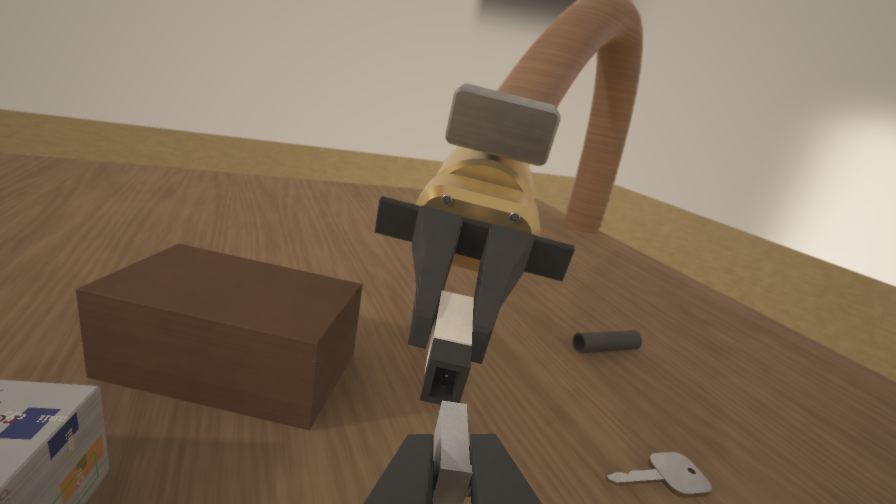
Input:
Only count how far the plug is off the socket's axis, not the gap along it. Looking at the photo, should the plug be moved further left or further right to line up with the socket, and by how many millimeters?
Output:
Further left, 2.6 mm
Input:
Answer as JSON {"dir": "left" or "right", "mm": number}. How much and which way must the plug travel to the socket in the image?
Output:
{"dir": "left", "mm": 2.6}
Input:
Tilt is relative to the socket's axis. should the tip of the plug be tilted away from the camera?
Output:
no
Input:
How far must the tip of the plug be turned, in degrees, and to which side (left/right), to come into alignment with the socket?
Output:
4 degrees, right
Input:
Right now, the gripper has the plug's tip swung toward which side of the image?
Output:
Left
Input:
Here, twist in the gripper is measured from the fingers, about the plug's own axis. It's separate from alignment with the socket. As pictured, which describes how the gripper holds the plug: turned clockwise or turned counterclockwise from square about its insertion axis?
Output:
It's held turned clockwise from square.
